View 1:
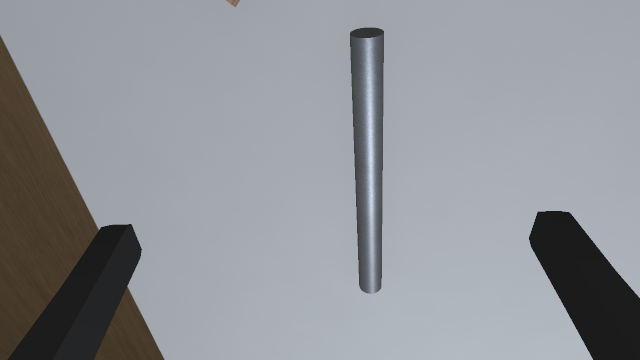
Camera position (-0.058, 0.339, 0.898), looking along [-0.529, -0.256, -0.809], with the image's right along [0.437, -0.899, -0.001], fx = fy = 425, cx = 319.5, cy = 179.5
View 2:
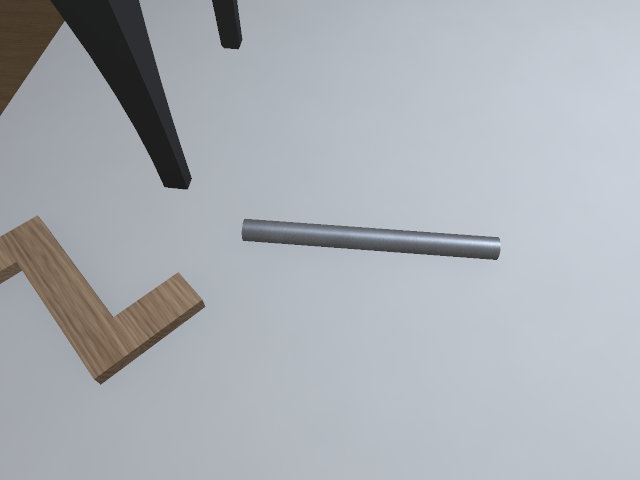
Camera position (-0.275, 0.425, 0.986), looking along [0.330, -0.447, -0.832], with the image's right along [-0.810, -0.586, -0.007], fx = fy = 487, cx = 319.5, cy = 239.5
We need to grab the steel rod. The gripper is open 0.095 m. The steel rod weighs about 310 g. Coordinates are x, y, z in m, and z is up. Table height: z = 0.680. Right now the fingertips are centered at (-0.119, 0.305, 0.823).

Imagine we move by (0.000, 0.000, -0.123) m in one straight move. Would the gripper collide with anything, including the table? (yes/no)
no
